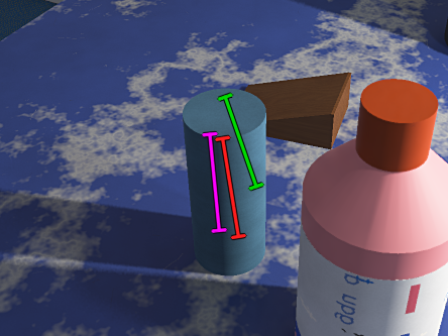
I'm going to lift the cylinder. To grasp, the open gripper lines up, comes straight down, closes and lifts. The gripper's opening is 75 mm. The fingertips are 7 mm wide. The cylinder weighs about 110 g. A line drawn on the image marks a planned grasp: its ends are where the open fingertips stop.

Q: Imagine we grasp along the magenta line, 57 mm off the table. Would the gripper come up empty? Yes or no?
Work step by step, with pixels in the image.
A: Open fingertips: (209, 134) and (219, 230)
Way in: clear.
The fingers overlap it by 40 mm from their tips.
Width at the pads: 39 mm
Once gripped, the pads press on it about 10° from head-on.
Weight: about 110 g
Center of mass: (227, 185), 7 mm horizontally from the middle of where it's gripped
The pads can hold that.
Answer: No
